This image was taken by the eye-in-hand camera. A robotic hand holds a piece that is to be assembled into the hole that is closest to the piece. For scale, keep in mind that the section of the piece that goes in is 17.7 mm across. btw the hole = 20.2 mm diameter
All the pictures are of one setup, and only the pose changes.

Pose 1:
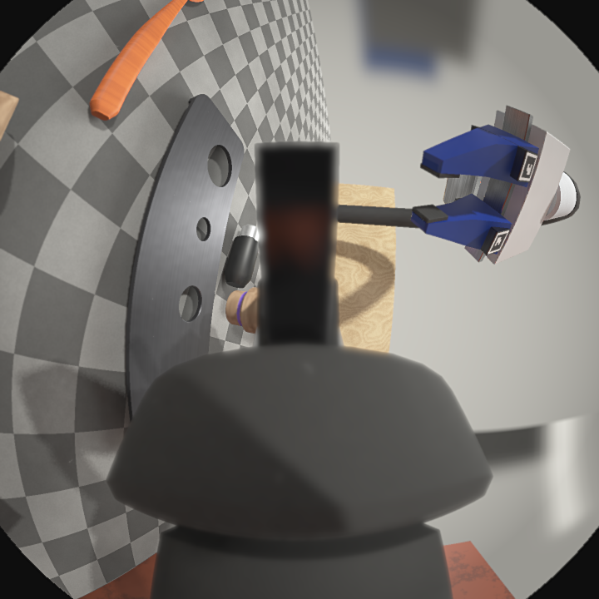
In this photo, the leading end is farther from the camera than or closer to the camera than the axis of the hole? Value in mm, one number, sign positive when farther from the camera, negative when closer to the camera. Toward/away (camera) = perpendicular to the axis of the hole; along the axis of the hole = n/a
2.2

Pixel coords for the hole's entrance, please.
(191, 304)

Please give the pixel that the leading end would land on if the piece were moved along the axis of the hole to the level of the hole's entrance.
(194, 300)

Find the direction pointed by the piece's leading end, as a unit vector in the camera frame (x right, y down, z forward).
[-0.97, -0.12, 0.22]

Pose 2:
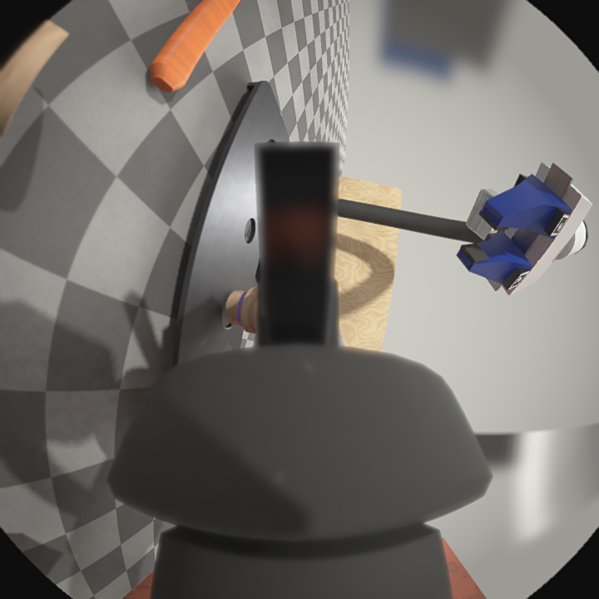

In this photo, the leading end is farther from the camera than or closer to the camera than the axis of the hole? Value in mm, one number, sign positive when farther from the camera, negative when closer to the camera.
-2.6

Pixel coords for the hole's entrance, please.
(232, 310)

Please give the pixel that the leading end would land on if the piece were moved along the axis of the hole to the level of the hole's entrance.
(230, 306)

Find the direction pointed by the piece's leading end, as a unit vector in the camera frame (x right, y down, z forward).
[-0.97, -0.12, 0.22]
